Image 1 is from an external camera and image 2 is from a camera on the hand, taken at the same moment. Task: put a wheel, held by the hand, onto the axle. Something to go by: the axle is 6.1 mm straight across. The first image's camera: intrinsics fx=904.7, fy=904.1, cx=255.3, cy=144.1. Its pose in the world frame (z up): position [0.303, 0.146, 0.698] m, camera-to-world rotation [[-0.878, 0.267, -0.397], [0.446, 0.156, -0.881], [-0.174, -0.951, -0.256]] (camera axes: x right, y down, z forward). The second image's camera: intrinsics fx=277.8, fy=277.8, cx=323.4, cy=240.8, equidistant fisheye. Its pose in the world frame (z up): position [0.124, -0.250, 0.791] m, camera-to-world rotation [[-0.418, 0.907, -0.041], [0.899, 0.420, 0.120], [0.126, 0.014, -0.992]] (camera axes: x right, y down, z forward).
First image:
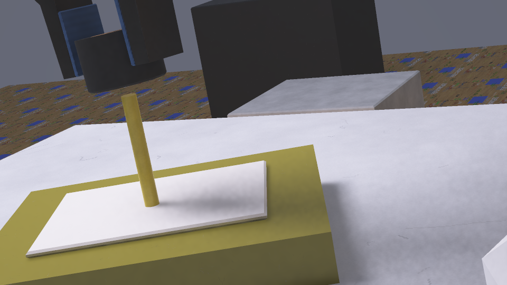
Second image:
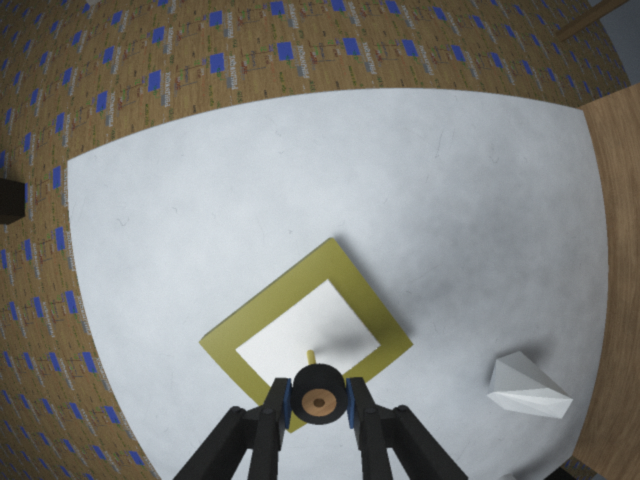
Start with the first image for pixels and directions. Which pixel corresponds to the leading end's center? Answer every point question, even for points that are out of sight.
[128, 83]

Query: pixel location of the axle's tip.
[128, 95]

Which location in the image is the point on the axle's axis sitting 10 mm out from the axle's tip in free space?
[123, 70]

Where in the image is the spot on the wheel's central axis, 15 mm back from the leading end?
[118, 46]

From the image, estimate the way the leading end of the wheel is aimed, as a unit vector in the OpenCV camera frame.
[0.24, 0.96, 0.17]

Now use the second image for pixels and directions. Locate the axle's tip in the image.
[316, 381]

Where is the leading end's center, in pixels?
[318, 385]

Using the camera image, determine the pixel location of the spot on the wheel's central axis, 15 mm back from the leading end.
[319, 397]

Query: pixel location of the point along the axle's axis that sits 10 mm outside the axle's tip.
[317, 389]

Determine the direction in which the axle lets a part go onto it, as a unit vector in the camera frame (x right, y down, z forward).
[-0.13, -0.01, 0.99]

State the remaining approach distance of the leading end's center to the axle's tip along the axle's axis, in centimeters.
0.48 cm

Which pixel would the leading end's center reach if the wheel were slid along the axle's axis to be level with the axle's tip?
[318, 381]

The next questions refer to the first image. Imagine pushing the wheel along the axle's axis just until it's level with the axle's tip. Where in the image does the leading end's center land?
[130, 95]

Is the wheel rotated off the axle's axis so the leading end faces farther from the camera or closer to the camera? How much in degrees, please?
6 deg closer

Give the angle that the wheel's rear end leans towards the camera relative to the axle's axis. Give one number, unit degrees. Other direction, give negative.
-6

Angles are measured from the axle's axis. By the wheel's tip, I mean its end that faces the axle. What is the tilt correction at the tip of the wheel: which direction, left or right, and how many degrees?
Left, 3°

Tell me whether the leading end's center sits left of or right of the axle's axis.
right

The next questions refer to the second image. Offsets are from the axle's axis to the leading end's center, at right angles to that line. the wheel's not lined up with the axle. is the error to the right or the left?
to the right

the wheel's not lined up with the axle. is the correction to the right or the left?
to the left

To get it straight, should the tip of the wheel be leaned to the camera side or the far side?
Lean it 3° to the camera side.
